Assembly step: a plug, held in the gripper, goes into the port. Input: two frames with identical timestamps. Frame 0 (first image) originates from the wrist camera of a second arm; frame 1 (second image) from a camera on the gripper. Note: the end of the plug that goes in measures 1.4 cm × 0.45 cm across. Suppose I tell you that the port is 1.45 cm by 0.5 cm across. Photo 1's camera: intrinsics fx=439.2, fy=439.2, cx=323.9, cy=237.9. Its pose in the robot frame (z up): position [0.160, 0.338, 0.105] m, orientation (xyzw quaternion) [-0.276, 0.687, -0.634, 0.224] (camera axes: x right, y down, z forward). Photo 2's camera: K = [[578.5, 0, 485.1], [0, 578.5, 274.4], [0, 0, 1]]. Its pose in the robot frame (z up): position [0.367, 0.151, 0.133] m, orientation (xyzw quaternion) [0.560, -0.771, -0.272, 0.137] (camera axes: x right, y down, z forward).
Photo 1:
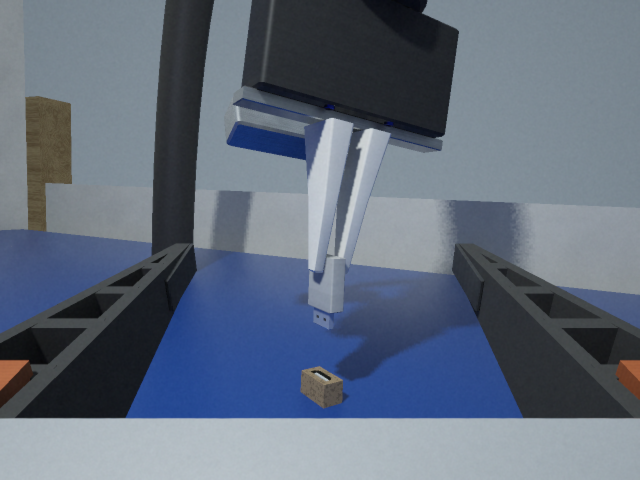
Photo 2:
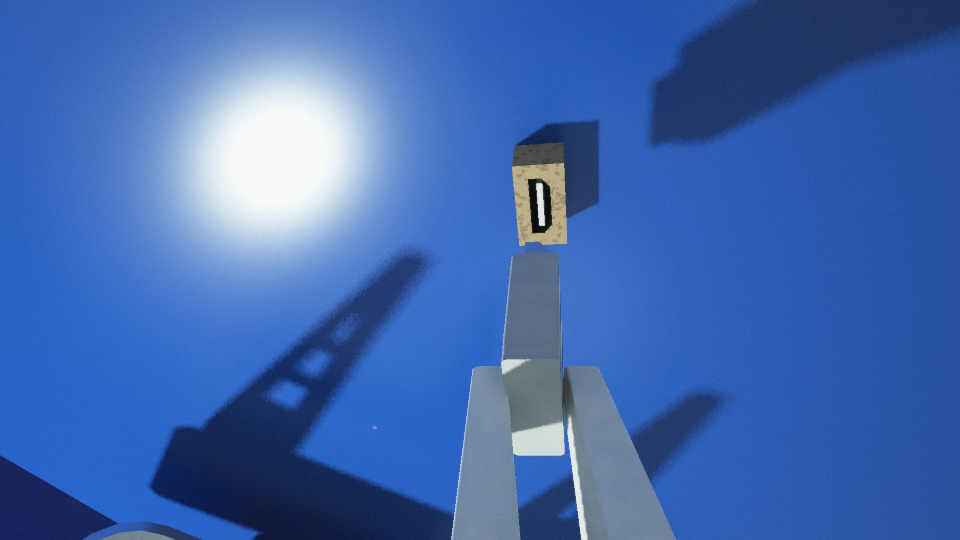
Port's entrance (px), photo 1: (321, 375)
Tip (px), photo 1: (324, 325)
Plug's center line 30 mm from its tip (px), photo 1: (326, 267)
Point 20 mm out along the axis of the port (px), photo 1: (323, 337)
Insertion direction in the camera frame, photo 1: [-0.04, 0.99, 0.10]
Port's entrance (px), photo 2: (540, 206)
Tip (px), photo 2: (539, 270)
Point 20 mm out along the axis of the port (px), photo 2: (539, 252)
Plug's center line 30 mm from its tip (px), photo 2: (535, 380)
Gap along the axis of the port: 27 mm
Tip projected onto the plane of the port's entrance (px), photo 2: (541, 207)
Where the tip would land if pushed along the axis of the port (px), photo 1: (322, 375)
